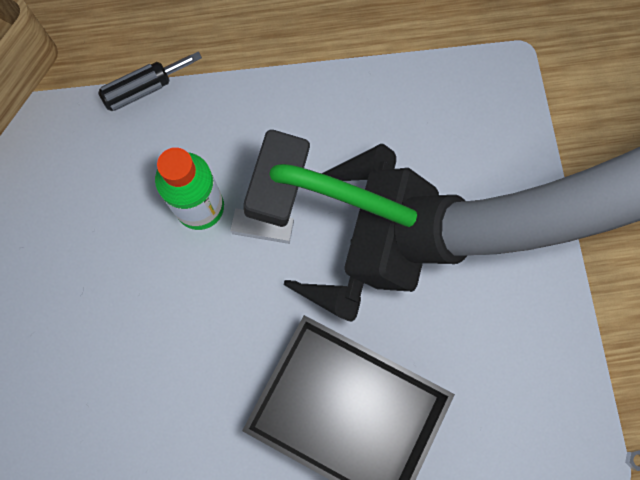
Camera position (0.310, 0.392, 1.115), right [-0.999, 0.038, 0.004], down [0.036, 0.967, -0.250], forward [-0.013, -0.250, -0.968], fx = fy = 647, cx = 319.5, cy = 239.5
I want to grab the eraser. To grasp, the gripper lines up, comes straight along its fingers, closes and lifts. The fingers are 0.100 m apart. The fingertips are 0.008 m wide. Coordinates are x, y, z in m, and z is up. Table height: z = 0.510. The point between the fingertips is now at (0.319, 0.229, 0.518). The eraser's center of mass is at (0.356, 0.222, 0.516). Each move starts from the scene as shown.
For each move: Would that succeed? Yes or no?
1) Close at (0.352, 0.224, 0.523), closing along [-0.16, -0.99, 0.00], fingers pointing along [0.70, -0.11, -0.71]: Yes
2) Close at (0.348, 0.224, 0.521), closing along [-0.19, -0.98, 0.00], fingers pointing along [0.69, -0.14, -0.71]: Yes
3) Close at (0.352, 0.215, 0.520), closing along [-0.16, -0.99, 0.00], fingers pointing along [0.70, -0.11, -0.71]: Yes
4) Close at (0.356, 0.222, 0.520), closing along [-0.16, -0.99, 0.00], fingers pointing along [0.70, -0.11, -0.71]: Yes
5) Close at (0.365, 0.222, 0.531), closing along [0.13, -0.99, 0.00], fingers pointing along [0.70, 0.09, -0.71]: No
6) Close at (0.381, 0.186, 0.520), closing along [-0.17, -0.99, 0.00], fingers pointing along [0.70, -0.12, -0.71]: No
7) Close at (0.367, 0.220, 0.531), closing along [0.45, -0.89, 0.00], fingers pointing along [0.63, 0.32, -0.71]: No
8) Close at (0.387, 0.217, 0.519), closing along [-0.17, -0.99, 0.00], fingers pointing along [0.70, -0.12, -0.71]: Yes
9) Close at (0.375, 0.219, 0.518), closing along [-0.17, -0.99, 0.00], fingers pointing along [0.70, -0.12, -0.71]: Yes
